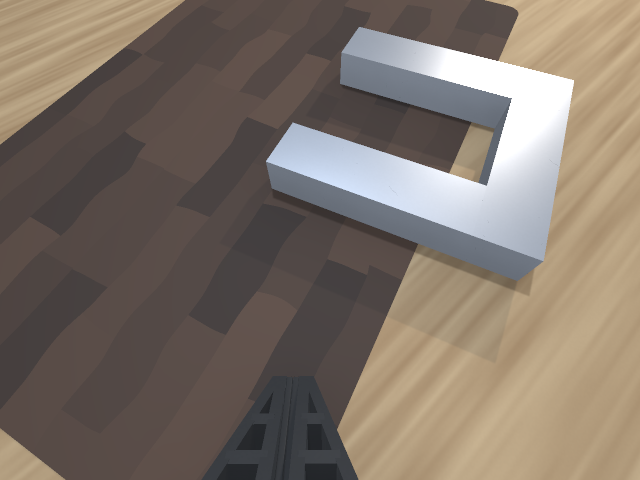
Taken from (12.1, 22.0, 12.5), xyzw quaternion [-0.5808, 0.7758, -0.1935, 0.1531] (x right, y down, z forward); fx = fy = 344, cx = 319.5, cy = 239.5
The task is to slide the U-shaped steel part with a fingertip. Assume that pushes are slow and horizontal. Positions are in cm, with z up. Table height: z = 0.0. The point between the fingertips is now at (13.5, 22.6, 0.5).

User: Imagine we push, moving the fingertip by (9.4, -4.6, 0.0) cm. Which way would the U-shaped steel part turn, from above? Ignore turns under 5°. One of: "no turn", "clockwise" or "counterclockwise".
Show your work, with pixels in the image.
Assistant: The push goes from (293, 383) to (339, 145).
In the image, it goes mostly up.
The center of mass is at (443, 139). Projected to the push's height, it's at (440, 145).
The push's line passes left of the center of mass.
Pushing up, left of the center of mass, turns it clockwise.
Answer: clockwise

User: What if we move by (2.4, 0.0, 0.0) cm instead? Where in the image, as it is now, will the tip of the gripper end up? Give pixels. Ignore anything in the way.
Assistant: (277, 314)

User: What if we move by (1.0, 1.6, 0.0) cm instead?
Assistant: (238, 366)

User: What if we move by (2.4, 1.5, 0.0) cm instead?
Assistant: (234, 325)

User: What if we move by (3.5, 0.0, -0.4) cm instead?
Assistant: (272, 289)
